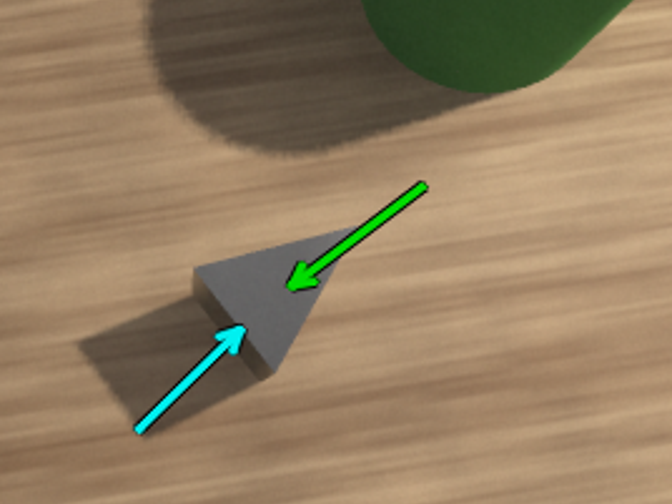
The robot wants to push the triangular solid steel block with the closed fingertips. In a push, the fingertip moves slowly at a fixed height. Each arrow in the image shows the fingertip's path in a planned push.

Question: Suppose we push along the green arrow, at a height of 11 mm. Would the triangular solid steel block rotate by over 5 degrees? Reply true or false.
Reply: false
